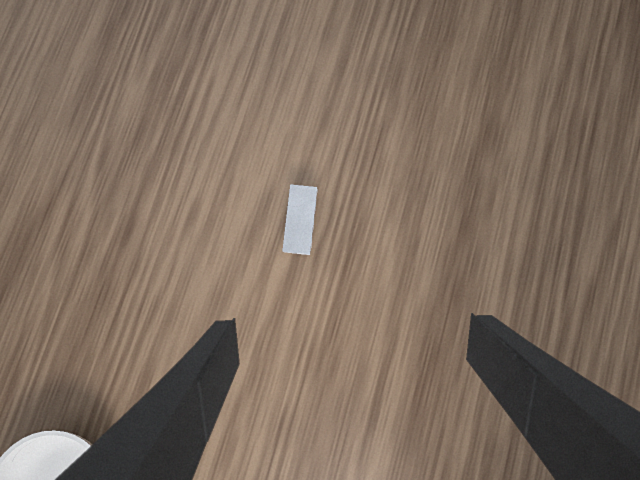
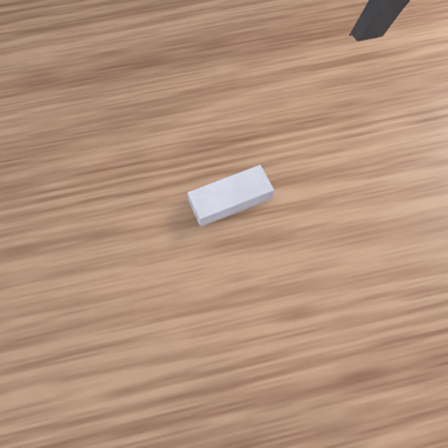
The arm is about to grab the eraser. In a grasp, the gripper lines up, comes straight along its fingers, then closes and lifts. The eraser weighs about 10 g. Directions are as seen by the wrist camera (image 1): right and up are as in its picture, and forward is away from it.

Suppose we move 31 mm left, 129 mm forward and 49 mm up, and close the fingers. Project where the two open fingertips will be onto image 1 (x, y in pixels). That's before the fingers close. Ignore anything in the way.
(243, 222) and (345, 219)

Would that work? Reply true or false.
true

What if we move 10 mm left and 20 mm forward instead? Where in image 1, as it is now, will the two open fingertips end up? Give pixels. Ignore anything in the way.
(227, 324) and (420, 320)

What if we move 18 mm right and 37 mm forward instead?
(297, 314) and (466, 310)

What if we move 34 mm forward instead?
(258, 315) and (430, 312)
